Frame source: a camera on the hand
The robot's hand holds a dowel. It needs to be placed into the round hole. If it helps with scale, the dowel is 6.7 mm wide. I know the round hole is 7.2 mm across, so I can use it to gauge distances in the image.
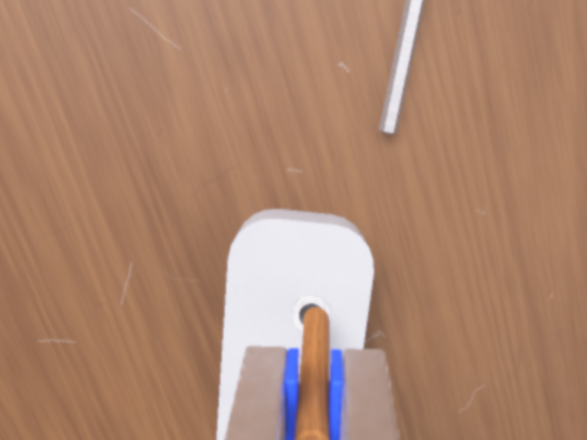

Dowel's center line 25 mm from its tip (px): [315, 360]
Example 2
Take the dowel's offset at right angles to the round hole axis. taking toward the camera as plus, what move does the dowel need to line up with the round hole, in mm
-1.2 mm
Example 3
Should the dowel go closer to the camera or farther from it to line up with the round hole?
Farther
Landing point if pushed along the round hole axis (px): [316, 311]
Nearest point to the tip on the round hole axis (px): [311, 322]
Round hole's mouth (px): [311, 315]
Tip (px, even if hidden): [316, 317]
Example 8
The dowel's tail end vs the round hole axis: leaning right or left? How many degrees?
2° left
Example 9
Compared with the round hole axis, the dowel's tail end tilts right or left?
Left
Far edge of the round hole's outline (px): [312, 328]
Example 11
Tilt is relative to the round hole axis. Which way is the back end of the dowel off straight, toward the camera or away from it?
Away from the camera, by 7°.
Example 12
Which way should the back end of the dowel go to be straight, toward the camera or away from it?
Toward the camera, by 7°.
